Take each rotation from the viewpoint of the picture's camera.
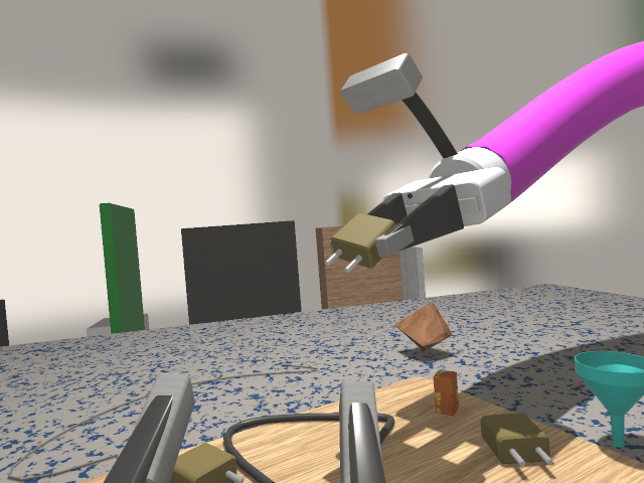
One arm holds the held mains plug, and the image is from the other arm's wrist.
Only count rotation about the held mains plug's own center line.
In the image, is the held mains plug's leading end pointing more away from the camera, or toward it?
toward
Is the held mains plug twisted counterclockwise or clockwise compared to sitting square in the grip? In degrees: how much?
17° clockwise
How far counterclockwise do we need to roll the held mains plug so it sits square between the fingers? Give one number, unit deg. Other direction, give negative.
17
